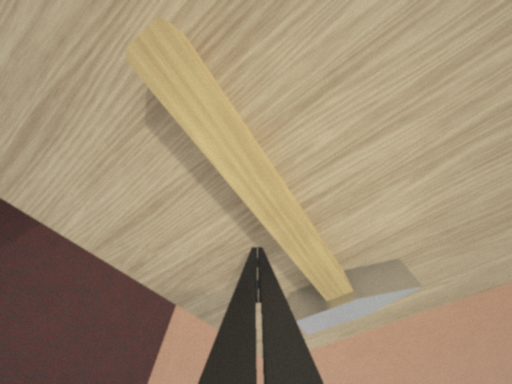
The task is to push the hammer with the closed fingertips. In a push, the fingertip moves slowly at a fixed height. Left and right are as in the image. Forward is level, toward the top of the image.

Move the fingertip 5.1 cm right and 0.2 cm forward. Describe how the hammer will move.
It slides, and turns clockwise by about 20° (seen from above).
